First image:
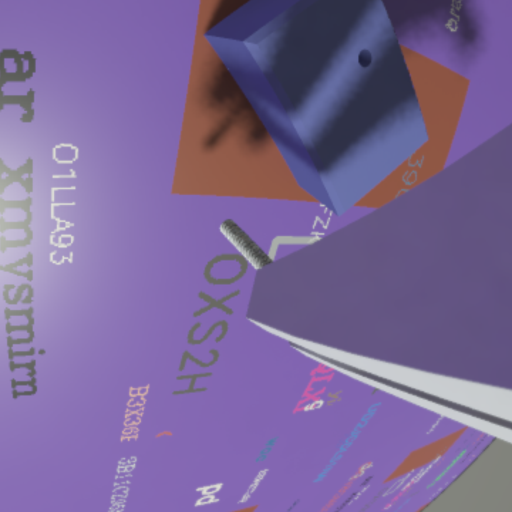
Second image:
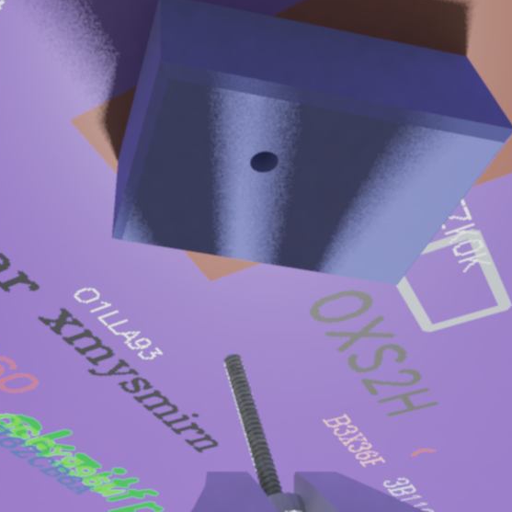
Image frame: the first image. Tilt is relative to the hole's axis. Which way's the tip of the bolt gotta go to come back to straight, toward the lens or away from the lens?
Away

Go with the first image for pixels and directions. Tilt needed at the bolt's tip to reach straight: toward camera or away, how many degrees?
Away, 10°

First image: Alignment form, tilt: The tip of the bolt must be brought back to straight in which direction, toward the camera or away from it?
The tip must be brought back 10° away from the camera.

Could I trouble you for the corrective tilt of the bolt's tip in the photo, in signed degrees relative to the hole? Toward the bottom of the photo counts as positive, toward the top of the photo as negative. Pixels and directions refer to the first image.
+2°

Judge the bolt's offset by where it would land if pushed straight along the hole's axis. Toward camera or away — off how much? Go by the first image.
11.6 mm toward the camera.

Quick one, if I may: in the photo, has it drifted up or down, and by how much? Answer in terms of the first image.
Down, 39.6 mm

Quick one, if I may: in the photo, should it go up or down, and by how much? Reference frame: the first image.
Up, 39.6 mm

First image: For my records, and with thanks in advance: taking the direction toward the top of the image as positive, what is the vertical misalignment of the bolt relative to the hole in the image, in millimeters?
-39.6 mm
